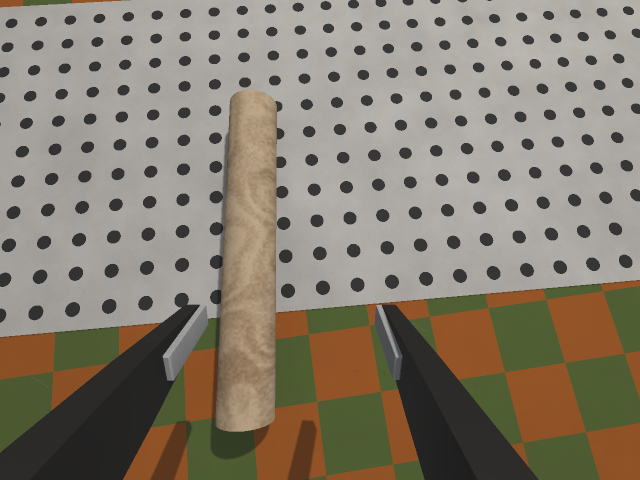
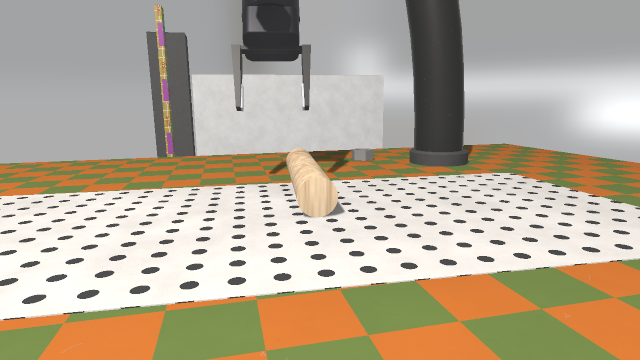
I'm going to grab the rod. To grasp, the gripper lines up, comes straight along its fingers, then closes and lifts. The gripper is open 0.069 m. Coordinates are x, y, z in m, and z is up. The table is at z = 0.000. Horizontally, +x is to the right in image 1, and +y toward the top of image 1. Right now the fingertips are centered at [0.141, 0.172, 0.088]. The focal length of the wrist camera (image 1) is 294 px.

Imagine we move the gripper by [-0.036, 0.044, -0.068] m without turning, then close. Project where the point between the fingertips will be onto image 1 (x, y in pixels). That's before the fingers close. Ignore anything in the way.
[246, 243]

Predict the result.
It's held firmly, and lifts cleanly.
